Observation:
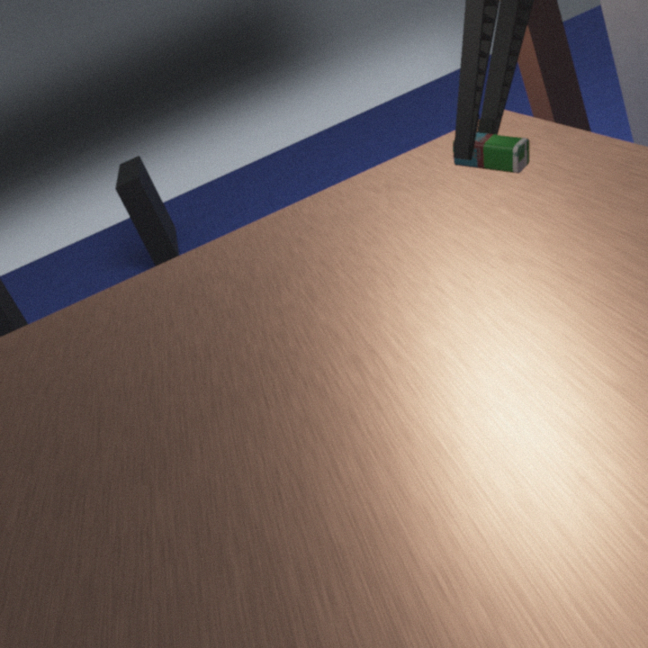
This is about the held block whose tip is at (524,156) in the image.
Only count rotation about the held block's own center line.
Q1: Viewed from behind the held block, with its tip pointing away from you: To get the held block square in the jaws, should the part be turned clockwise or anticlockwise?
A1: Anticlockwise
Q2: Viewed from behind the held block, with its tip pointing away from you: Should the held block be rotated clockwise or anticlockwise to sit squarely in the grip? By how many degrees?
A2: 30° anticlockwise
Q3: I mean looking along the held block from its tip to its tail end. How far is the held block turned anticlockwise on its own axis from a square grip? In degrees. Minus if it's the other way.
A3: 30
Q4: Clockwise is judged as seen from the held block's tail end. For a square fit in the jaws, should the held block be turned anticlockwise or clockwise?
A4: Anticlockwise
